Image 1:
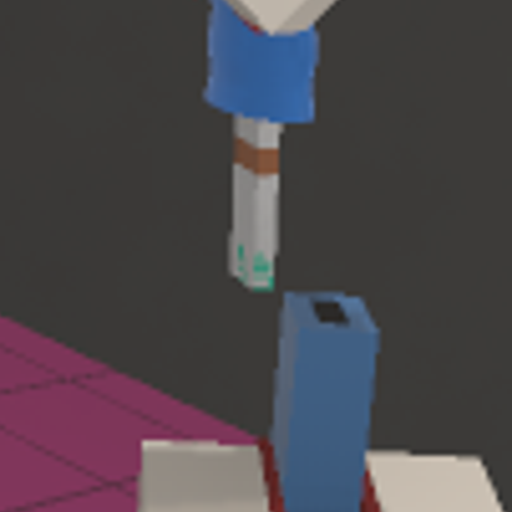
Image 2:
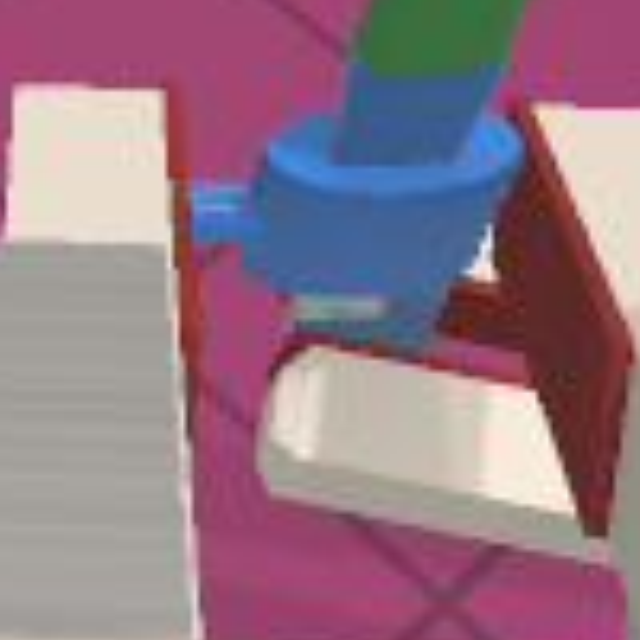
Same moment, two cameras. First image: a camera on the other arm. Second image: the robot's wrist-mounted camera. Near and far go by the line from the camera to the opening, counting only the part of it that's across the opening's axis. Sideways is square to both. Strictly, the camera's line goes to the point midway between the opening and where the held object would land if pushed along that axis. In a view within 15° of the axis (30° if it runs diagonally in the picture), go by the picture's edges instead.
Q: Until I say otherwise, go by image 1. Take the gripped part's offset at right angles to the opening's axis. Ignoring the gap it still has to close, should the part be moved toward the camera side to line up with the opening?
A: Yes

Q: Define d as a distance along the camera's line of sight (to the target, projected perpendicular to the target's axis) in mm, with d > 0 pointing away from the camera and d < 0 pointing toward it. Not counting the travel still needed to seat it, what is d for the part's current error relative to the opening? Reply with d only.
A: 2.2

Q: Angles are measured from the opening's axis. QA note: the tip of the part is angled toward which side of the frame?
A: Right

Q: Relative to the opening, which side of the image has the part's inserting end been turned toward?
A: Right

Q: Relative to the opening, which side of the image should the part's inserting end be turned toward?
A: Left

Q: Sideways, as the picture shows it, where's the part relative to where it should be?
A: Too far left

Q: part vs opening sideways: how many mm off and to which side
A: 6.1 mm, left
